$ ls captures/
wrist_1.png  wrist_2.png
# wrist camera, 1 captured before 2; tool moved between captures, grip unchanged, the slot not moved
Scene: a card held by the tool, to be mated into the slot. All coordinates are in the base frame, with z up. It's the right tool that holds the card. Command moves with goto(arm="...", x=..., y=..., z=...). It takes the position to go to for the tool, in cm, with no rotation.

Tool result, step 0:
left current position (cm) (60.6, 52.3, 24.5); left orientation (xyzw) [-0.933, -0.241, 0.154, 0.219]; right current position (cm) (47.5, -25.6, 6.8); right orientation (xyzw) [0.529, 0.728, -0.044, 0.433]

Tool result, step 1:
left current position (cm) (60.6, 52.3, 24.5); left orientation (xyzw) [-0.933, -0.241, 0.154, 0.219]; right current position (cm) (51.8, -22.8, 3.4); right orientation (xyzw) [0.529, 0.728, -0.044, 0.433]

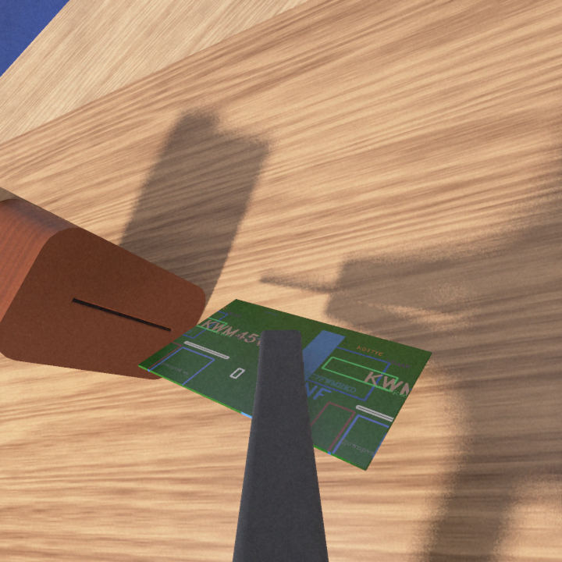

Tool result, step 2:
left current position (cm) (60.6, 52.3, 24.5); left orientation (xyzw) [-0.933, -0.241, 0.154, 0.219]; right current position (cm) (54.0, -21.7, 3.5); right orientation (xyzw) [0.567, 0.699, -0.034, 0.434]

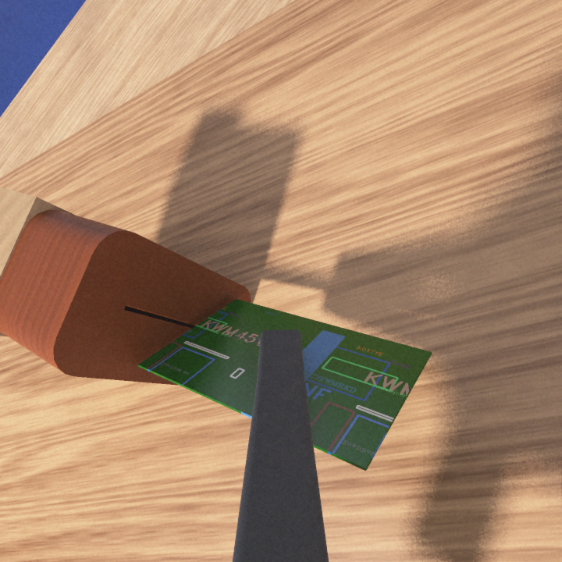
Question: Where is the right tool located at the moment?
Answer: (54.0, -21.7, 3.5)
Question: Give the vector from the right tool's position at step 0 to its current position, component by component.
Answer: (6.5, 3.9, -3.3)
